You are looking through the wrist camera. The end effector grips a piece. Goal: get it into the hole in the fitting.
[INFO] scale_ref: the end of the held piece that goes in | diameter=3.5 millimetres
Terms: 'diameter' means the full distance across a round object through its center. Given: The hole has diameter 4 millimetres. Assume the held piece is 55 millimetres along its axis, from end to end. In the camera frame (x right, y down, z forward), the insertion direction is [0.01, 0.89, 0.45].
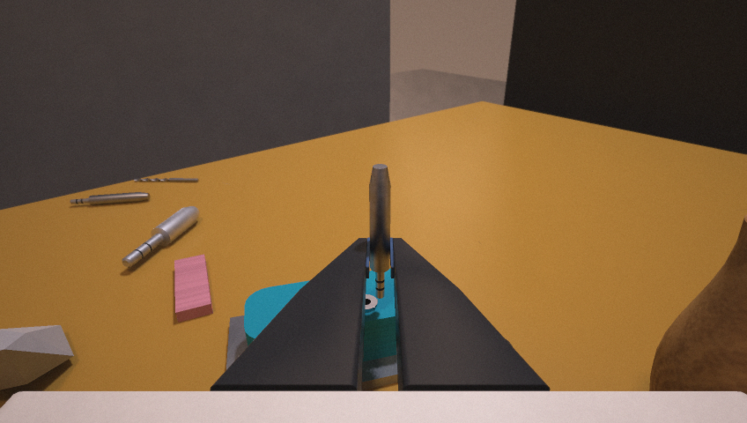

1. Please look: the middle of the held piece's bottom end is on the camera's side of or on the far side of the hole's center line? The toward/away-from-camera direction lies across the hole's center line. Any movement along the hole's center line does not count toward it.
Camera's side

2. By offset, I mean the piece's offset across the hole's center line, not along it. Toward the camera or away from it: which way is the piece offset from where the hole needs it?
Toward

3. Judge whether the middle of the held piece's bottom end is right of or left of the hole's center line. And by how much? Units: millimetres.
5.7 mm right

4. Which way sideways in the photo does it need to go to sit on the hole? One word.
left

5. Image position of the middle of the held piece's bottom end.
(380, 296)

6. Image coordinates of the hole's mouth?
(366, 301)

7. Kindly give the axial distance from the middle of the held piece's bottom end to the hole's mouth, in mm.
5.6

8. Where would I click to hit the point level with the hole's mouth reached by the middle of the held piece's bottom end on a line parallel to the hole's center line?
(380, 307)

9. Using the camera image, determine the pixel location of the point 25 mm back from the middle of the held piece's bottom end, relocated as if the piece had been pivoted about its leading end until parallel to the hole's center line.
(379, 242)

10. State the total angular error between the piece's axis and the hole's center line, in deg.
1
